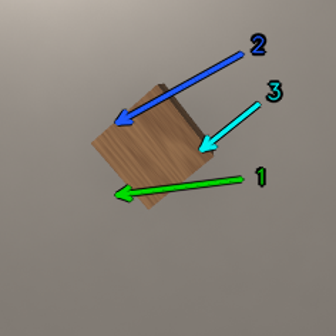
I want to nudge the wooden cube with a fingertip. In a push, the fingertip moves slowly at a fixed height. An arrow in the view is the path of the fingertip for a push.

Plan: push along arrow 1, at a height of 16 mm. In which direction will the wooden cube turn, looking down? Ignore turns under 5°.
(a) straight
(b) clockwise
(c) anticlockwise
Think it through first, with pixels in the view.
The push goes from (240, 179) to (118, 194).
In the view, it goes mostly left.
The center of mass is at (156, 144).
The push's line passes below the center of mass.
Pushing left, below the center of mass, turns it clockwise.
Answer: b
